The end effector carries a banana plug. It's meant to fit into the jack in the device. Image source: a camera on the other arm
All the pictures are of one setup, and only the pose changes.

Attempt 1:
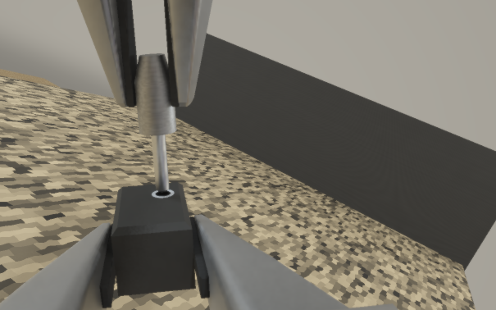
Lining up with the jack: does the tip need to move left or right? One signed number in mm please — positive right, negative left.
0.0

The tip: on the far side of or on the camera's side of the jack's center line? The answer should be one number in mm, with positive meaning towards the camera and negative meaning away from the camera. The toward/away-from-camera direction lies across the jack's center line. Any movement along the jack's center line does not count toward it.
0.0

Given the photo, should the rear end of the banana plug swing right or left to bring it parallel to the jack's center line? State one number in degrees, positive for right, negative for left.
0

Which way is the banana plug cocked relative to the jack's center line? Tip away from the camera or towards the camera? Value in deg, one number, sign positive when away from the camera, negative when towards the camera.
0

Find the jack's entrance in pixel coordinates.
(162, 193)

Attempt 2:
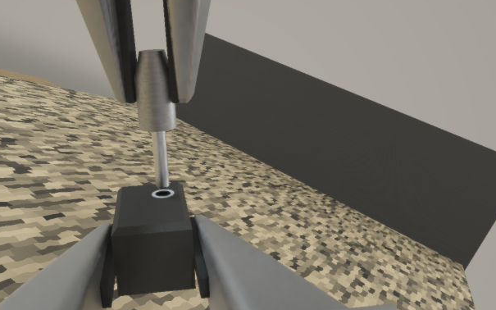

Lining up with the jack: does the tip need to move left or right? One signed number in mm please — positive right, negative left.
-0.1

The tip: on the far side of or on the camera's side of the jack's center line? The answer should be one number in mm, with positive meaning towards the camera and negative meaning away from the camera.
+0.2

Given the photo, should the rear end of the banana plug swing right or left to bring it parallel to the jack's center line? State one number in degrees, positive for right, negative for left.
0

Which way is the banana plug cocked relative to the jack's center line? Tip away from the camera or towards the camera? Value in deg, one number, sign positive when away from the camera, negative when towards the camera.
0

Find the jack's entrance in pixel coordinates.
(162, 193)

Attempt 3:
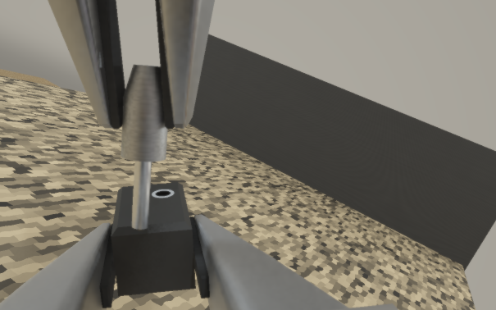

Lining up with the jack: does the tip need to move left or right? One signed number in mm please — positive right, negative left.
+7.0

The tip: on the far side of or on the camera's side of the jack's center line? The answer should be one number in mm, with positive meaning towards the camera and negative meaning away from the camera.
+24.4

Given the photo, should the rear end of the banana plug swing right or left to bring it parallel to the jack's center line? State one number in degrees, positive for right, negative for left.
-8

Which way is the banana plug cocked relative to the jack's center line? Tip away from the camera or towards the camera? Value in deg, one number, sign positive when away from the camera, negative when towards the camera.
-5

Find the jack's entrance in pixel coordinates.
(162, 193)
